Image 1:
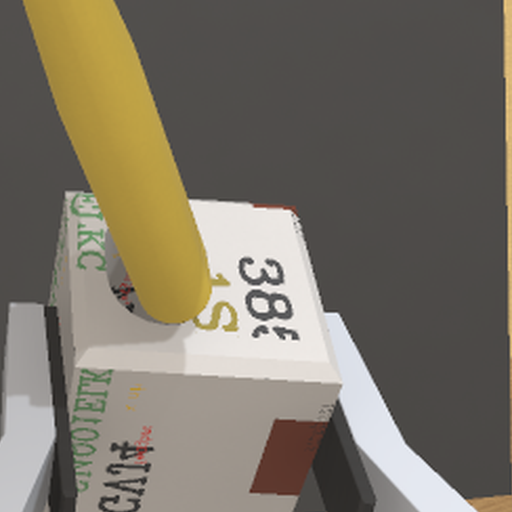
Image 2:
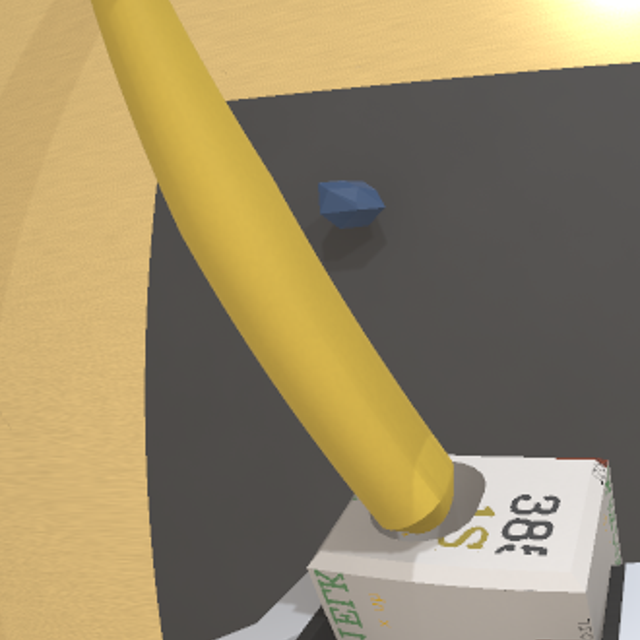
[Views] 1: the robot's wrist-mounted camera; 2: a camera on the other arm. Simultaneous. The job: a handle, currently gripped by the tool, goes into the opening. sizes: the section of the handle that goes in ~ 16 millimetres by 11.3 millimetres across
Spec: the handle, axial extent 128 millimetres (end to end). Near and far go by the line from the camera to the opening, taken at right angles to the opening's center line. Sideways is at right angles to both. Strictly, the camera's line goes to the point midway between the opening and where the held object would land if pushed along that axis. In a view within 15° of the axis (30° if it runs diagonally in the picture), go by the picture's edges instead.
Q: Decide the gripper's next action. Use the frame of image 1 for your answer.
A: Tilt the handle's tail end 18° right and 12° to the far side, pivoting on its leading end. Move the handle 3.8 mm left and 4.1 mm to the far side. Then guide it straight in.
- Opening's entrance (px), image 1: (157, 262)
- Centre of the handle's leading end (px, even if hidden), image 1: (177, 286)
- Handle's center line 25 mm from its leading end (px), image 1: (141, 192)
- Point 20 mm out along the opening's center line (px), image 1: (176, 177)
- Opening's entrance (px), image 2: (428, 498)
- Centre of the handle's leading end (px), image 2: (431, 511)
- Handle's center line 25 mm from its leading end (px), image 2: (331, 375)
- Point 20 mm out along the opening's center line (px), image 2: (401, 384)
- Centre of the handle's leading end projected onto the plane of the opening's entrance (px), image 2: (433, 519)
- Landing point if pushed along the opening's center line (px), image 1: (175, 292)

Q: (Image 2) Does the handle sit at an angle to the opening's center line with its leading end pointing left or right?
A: Right

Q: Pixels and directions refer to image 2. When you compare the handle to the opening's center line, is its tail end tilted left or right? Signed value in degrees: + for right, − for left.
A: -21
